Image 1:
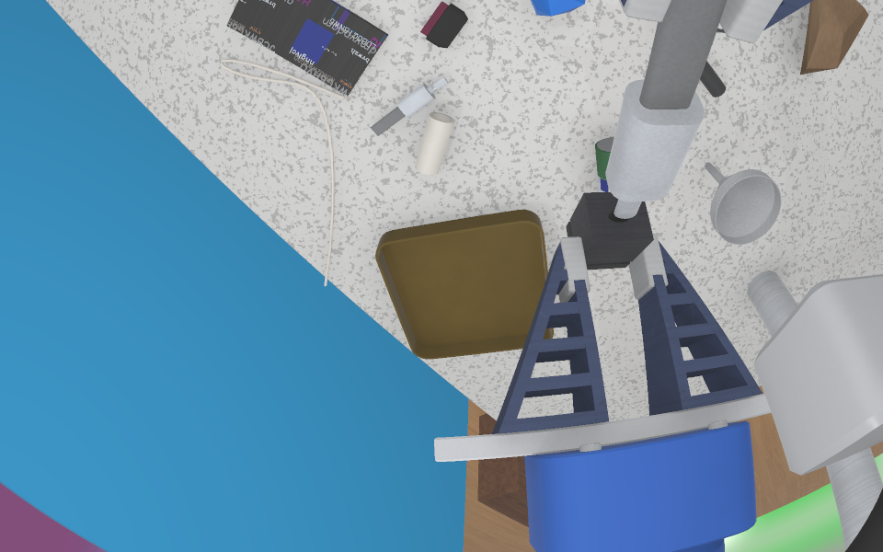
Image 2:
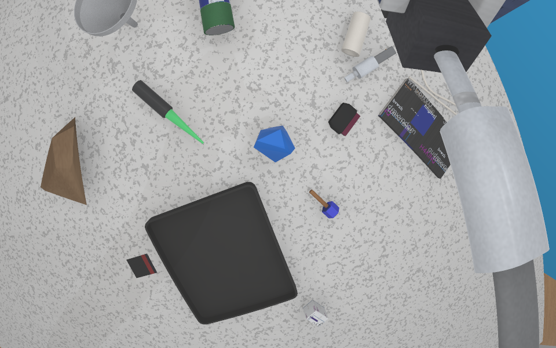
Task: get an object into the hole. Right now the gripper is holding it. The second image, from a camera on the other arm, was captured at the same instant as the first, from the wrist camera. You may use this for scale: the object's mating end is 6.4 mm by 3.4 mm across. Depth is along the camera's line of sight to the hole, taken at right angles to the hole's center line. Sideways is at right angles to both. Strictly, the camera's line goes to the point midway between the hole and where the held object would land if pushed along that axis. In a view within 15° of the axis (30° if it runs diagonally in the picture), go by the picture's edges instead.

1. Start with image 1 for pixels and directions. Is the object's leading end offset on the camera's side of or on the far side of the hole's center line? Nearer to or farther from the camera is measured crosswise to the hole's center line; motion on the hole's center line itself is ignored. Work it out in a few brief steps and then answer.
Image 1: leading end at (625, 213), hole at (619, 216)
Image 2: leading end at (445, 55), hole at (447, 51)
Let g be the gap along the axis, d the offset away from image 1's camera, and s the offset to the right in image 1
s ≈ 0.8 mm
In image 1 it looks 1.6 mm out along the axis: 0.54 g + 0.84 d - 0.01 s = 1.6
In image 2 it looks 0.7 mm out along the axis: 0.77 g - 0.64 s = 0.7
Solving: g = 1.6 mm, d = 0.9 mm
Answer: Far side

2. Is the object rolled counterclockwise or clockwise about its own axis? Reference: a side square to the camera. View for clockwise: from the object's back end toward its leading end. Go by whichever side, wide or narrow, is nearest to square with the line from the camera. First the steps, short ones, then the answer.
Across its leading end, its midline runs from (613, 214) to (636, 212)
Square to the camera, that would run from (614, 208) to (635, 217)
So it's rolled about 30° counterclockwise
Answer: Counterclockwise

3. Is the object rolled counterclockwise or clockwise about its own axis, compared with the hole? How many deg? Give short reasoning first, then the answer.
Across its leading end, its midline runs from (613, 214) to (636, 212)
Matched to the hole, that would run from (614, 214) to (636, 212)
So it's rolled about 1° clockwise
Answer: Clockwise, 1 degree
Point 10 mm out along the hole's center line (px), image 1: (631, 198)
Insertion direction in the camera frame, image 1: [0.03, 0.31, 0.95]
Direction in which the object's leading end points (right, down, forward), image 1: [0.17, 0.36, 0.92]
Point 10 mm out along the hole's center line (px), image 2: (462, 86)
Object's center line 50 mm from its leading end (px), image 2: (517, 296)
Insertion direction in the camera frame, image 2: [0.00, -0.93, 0.38]
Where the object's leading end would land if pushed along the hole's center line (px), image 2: (443, 50)
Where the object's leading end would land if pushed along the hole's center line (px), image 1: (623, 215)
